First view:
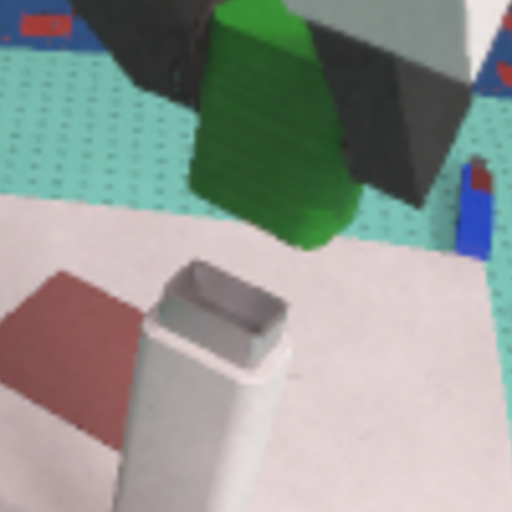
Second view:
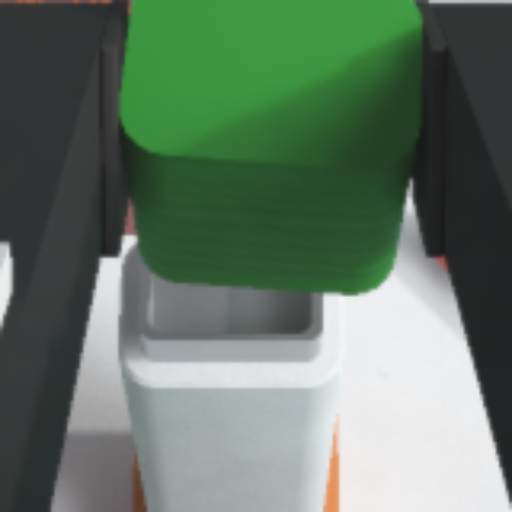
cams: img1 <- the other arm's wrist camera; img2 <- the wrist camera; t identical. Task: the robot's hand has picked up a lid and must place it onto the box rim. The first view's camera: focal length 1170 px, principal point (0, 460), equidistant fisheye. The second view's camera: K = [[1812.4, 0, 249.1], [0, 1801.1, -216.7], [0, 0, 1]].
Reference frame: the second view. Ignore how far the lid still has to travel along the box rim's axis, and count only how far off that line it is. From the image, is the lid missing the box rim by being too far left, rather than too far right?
No
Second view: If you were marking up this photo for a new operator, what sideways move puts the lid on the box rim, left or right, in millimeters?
Left, 4.4 mm
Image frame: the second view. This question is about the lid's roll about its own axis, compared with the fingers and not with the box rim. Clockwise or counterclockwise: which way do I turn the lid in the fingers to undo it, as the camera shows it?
counterclockwise
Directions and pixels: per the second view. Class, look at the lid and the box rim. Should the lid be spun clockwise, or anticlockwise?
anticlockwise
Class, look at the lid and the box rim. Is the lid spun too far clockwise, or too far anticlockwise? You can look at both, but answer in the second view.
clockwise
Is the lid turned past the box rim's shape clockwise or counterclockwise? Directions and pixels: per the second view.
clockwise
